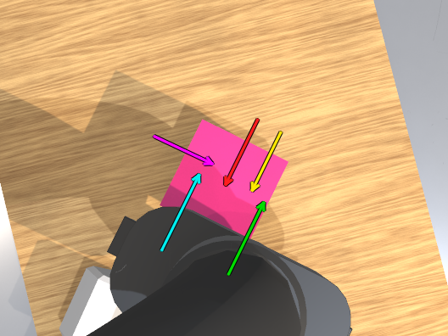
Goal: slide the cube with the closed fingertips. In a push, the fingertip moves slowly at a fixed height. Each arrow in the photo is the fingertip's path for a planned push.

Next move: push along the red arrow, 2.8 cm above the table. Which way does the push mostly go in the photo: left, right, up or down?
down

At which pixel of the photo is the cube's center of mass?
(224, 184)

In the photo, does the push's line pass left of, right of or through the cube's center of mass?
Through it

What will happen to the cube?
It slides along with almost no turn.
